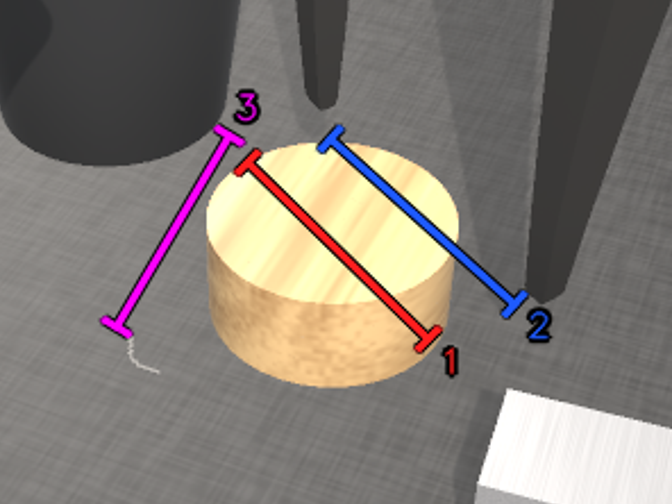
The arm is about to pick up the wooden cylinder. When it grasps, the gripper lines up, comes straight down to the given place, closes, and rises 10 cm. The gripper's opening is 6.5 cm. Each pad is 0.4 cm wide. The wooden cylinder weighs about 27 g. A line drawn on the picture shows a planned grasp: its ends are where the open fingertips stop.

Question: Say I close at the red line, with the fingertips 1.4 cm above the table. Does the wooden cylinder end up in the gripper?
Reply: Yes
